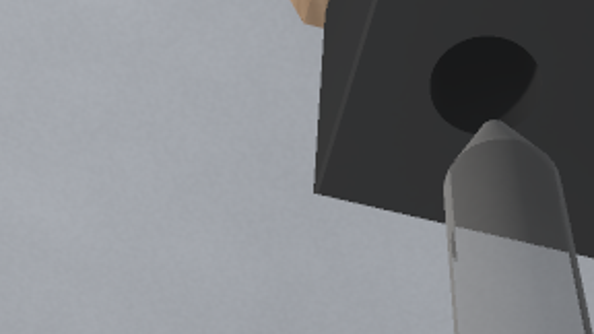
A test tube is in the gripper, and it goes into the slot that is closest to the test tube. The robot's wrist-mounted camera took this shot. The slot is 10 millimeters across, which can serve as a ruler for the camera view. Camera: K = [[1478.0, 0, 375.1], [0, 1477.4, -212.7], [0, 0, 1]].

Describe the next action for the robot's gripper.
It's lined up and straight, so push it straight in.
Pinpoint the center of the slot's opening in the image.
(485, 86)
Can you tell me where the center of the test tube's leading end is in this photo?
(494, 131)
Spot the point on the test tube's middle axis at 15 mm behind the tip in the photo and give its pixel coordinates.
(509, 240)
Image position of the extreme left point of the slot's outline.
(430, 93)
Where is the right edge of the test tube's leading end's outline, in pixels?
(508, 130)
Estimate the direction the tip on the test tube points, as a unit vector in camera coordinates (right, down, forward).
[0.00, -0.32, 0.95]
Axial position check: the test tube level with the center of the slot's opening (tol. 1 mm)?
no
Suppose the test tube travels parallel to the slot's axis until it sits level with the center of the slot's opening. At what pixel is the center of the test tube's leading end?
(488, 88)
